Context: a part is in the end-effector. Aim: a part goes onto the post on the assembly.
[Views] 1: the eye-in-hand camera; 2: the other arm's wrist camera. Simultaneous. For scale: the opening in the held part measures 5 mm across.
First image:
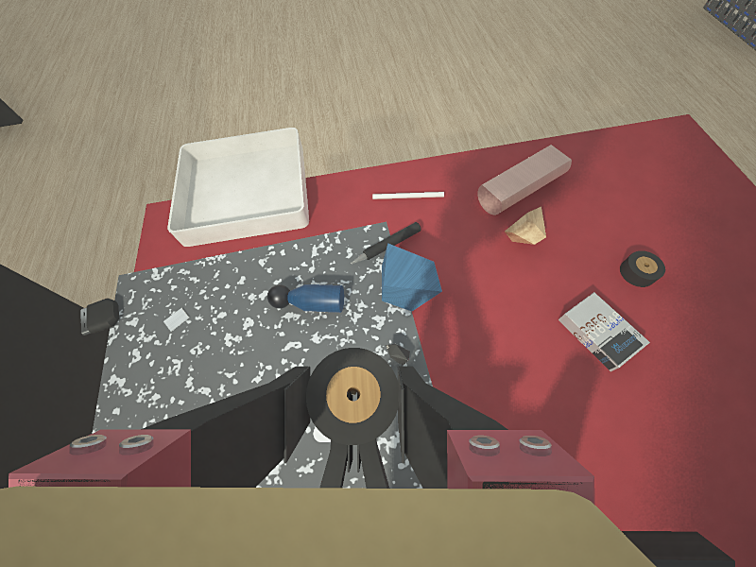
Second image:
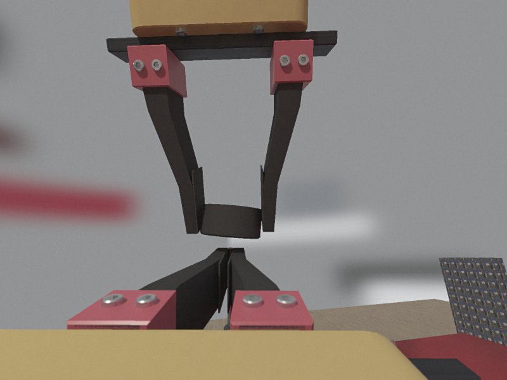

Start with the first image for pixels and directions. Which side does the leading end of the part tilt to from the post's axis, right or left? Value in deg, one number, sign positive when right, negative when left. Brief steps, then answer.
Leading end at [352, 397]
10 mm back along its center line: [353, 395]
If it were straight, that would be at [351, 400]
The difference has a component of 2.0 px right
At about 2.64 px/mm, that's 2.0 / 2.64 = 0.8 mm
Its rear end leans asin(0.8 / 10) = 5° that way, so its leading end points left
Answer: -5
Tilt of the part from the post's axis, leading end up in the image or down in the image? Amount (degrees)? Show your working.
Leading end at [352, 397]
10 mm back along its center line: [353, 395]
If it were straight, that would be at [351, 400]
The difference has a component of 4.6 px up in the image
At about 2.75 px/mm, that's 4.6 / 2.75 = 1.7 mm
Its rear end leans asin(1.7 / 10) = 10° that way, so its leading end points down in the image
Answer: down, 10°
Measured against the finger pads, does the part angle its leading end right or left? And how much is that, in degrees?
left, 6°
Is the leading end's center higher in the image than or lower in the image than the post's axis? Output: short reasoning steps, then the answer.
Leading end at [352, 397], post at [353, 391]
Gap along the axis ≈ 7.1 mm
Pushed straight on, it lands at [353, 395]
Its miss has a component of 4.5 px down in the image
Scale that way ≈ 2.44 px/mm
Offset = 4.5 / 2.44 = 1.8 mm
Answer: lower
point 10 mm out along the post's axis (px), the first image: [352, 393]
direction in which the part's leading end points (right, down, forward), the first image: [-0.08, 0.36, 0.93]
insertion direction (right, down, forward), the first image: [-0.01, 0.20, 0.98]
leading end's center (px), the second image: [230, 236]
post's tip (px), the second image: [230, 247]
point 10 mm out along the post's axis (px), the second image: [230, 230]
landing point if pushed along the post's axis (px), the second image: [230, 248]
